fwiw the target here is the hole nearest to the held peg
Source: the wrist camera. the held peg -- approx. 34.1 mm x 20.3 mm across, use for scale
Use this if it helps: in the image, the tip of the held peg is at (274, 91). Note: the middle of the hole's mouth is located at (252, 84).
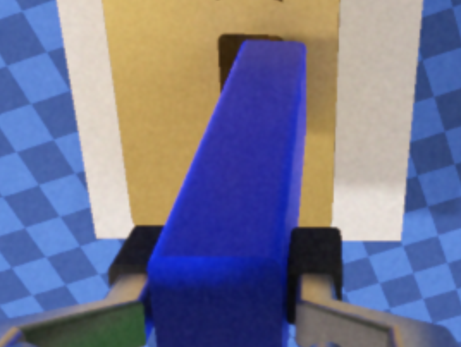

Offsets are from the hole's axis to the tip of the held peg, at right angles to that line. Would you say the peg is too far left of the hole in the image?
No
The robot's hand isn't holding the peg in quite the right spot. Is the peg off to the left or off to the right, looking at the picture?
It's off to the right.
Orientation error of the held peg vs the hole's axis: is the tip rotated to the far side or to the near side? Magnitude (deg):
1° to the far side
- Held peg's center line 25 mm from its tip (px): (267, 123)
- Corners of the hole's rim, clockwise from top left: (217, 32), (284, 35), (284, 132), (222, 131)
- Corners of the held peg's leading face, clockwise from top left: (241, 39), (306, 41), (305, 139), (244, 138)
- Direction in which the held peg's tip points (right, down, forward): [-0.06, -0.42, 0.90]
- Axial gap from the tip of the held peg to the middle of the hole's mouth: 5 mm
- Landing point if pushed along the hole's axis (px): (276, 85)
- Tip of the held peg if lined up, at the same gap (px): (250, 91)
